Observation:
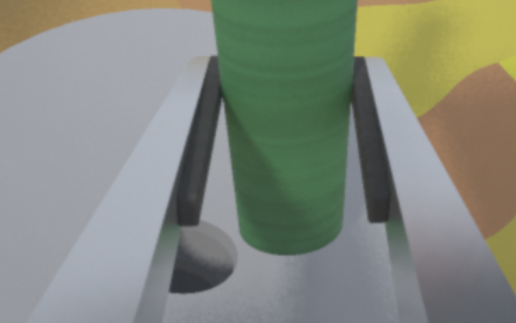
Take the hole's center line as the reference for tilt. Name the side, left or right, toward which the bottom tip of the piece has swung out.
right

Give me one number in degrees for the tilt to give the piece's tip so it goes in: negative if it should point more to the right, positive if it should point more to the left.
+13°

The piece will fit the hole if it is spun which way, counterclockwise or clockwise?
clockwise

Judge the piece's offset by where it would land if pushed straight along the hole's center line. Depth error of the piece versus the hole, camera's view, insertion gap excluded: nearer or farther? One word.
farther

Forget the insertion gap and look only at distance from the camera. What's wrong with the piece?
Too far from the camera.

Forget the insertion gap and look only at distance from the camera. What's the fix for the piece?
Move it toward the camera.

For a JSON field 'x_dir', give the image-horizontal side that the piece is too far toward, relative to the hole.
right

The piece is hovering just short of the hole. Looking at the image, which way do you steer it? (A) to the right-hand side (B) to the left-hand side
B
